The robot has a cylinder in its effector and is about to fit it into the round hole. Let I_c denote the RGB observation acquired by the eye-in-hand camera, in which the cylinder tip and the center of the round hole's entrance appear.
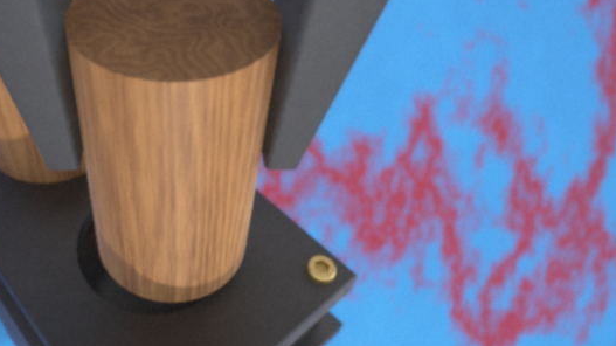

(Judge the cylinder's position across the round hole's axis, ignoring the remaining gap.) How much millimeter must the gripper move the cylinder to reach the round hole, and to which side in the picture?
3.7 mm to the left

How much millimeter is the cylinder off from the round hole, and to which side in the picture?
3.7 mm to the right

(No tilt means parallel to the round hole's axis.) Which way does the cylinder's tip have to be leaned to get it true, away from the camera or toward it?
Away
